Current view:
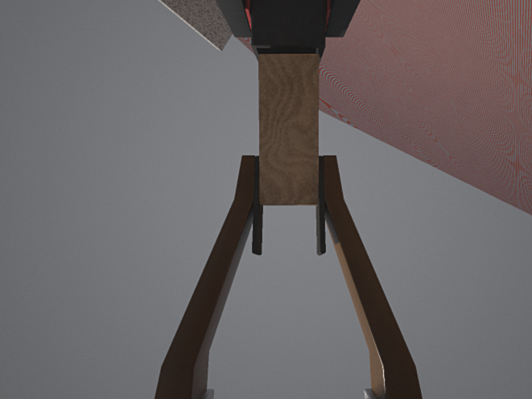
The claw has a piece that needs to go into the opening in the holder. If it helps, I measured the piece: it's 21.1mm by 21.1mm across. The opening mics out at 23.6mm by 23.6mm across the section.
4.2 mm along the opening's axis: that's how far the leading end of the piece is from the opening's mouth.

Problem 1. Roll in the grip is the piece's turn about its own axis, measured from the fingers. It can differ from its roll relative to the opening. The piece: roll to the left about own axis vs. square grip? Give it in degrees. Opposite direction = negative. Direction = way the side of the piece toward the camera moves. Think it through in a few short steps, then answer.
Across its tip, its midline runs from (262, 63) to (315, 63)
Square in the fingers, that would run from (262, 63) to (315, 63)
So it's rolled about 0°
Answer: 0
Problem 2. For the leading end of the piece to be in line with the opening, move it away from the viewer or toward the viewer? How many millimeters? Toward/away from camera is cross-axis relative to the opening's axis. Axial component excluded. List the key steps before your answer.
Tip at (289, 63), opening at (288, 56)
Gap along the axis ≈ 4.2 mm
Pushed straight in, it lands at (289, 51)
Its miss has a component of 5.2 px toward the viewer
Scale that way ≈ 0.73 px/mm
Offset = 5.2 / 0.73 = 7.1 mm
Answer: Away, 7.1 mm
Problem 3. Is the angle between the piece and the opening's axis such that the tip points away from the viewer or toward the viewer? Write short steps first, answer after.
If it were straight, the piece would be seen about 76° from end-on
It's seen about 73° from end-on
Its back end leans 76 - 73 = 3° toward the viewer, so its tip points away from the viewer
Answer: Away
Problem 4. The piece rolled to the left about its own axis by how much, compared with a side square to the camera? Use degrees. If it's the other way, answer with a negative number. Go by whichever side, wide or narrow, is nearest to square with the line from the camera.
1
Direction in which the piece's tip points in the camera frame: [0.00, -1.00, -0.08]
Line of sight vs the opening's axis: 75 degrees
